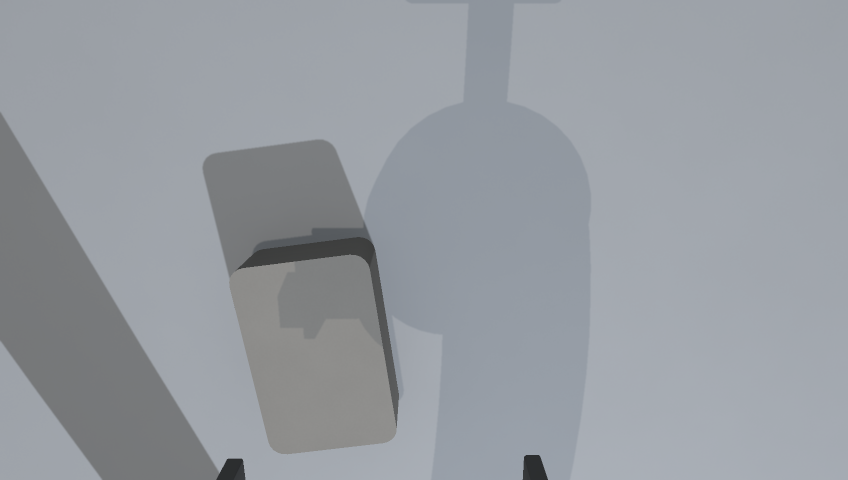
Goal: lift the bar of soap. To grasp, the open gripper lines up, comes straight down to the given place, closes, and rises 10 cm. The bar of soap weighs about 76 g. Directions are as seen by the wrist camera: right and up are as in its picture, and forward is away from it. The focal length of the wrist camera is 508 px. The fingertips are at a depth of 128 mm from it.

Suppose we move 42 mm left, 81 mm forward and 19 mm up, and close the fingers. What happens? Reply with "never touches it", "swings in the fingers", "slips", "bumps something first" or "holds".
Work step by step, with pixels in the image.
Open fingertips: [211, 335] and [381, 333]
Their height above the table: 5 mm
Way in: a finger hits the bar of soap at [382, 345].
Answer: bumps something first

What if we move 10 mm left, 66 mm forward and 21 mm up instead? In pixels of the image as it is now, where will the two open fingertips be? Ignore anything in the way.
[279, 337] and [462, 335]

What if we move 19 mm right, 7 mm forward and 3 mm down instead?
[325, 471] and [588, 468]

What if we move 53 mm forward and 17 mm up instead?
[297, 357] and [493, 354]
